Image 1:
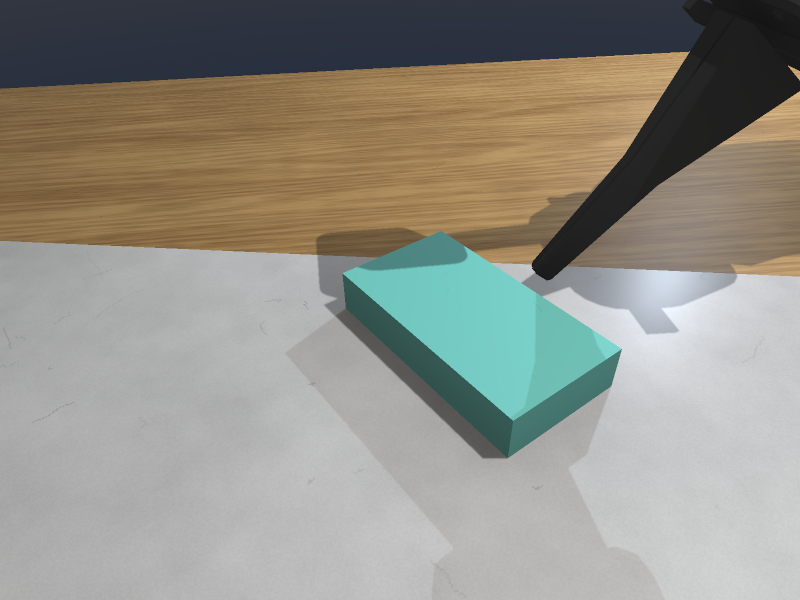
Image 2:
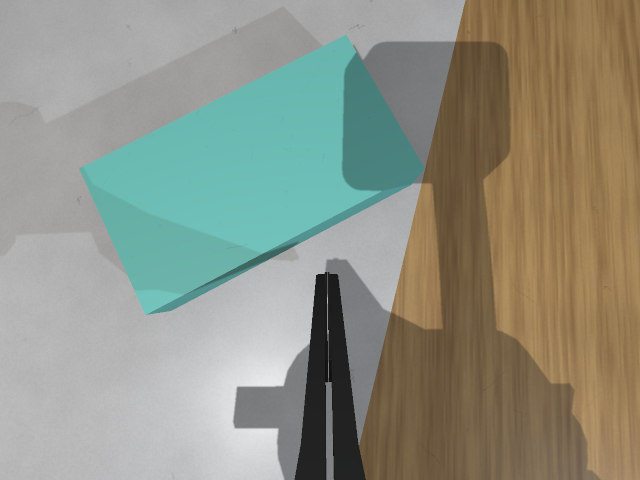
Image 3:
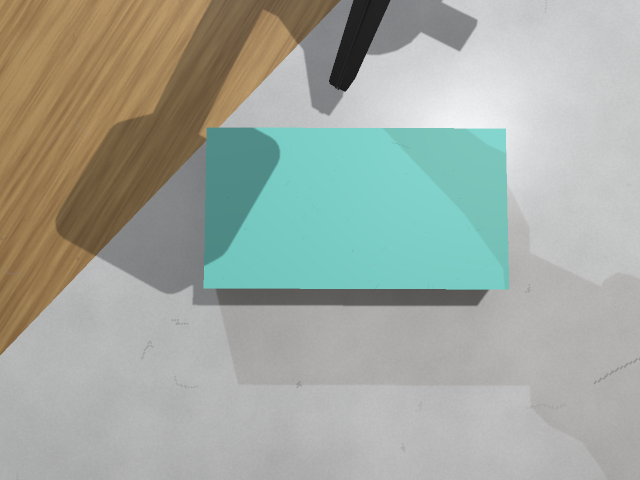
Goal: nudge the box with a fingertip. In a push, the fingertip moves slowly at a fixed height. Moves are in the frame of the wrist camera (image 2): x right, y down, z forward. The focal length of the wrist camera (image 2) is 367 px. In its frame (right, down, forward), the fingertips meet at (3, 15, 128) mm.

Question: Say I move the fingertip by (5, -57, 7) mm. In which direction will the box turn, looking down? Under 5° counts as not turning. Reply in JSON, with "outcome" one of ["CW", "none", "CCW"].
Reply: {"outcome": "CCW"}
